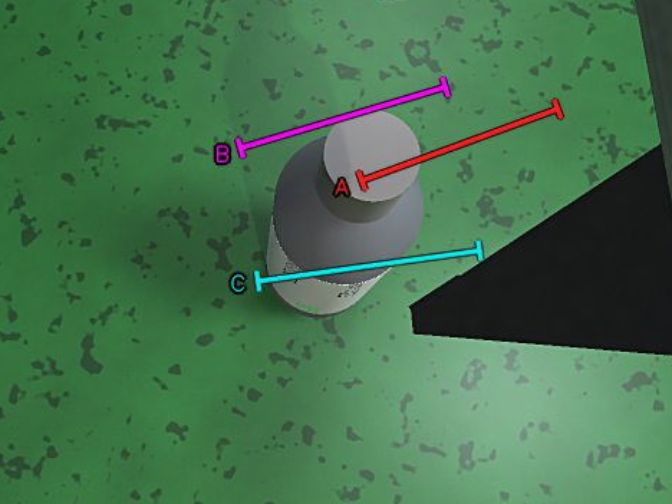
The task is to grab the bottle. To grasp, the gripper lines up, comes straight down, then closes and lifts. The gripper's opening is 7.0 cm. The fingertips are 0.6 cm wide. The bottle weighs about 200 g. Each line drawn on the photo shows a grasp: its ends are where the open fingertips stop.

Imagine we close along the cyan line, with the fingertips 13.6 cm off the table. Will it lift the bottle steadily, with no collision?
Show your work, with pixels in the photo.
Open fingertips: (257, 281) and (479, 250)
Way in: clear.
Between the pads: nothing. They close 1.1 cm to the side of it.
Answer: No.
